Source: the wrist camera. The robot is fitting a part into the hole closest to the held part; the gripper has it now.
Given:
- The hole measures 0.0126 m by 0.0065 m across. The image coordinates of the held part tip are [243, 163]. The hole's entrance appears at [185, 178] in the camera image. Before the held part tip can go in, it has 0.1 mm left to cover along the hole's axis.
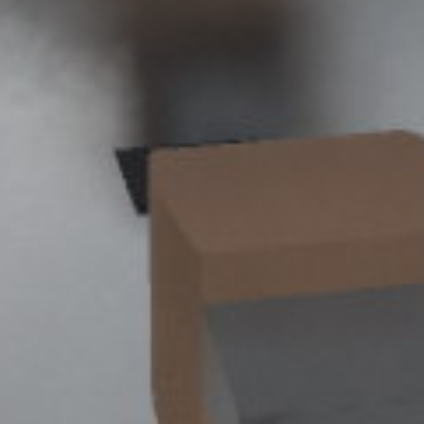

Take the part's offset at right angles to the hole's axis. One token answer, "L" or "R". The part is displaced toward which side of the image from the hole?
R

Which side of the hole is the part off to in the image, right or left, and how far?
Right, 5.5 mm

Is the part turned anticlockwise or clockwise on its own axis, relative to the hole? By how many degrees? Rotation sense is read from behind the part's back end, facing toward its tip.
0.5° anticlockwise
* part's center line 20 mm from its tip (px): [288, 269]
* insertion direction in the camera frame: [-0.21, -0.39, 0.90]
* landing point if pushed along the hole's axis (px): [243, 162]
